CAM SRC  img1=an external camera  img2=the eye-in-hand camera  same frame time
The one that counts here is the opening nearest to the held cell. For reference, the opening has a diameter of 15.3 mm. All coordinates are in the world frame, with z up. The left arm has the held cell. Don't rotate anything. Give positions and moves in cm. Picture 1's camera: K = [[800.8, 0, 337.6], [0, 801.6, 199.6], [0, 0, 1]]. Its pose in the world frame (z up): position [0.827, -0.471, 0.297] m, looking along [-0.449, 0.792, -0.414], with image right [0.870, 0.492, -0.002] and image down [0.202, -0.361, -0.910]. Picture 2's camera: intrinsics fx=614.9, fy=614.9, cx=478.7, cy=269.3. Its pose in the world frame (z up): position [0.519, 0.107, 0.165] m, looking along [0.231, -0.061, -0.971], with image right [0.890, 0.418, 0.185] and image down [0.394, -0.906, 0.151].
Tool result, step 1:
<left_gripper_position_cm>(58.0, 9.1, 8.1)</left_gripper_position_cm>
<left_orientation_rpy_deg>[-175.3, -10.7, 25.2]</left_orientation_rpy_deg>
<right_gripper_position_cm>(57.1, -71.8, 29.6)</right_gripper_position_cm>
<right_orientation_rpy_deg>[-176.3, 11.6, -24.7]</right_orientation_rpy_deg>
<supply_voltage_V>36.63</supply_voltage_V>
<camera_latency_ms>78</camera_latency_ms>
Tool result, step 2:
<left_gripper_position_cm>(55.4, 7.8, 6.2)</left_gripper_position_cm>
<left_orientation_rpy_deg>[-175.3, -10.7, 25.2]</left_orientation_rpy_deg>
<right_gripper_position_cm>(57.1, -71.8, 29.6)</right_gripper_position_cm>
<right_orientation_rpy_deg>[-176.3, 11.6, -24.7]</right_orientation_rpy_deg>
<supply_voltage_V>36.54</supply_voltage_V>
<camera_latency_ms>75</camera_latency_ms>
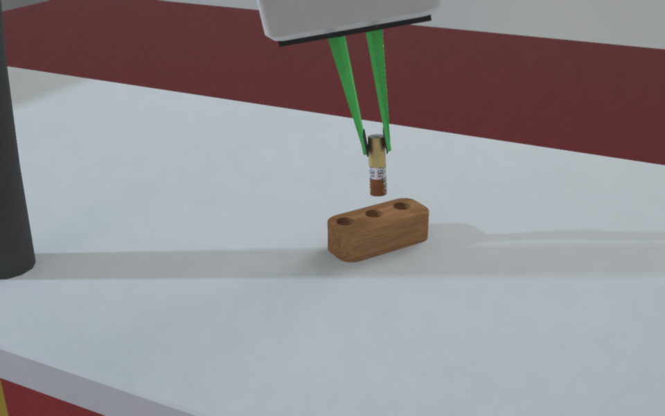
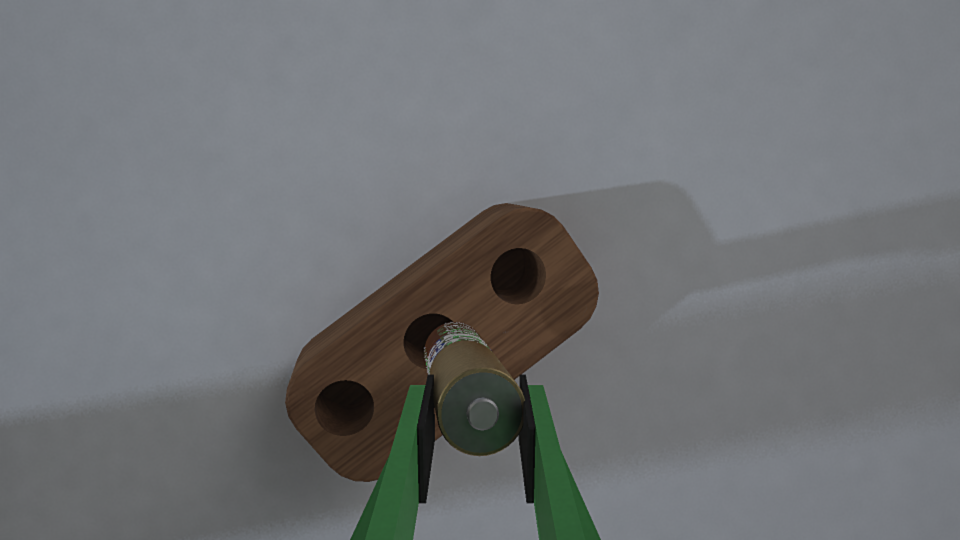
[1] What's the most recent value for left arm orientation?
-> [-175.3, -10.7, 25.2]

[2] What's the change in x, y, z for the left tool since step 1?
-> (-2.6, -1.3, -1.9)

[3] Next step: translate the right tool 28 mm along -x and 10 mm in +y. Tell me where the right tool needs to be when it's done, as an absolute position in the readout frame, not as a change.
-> (54.3, -70.8, 29.6)
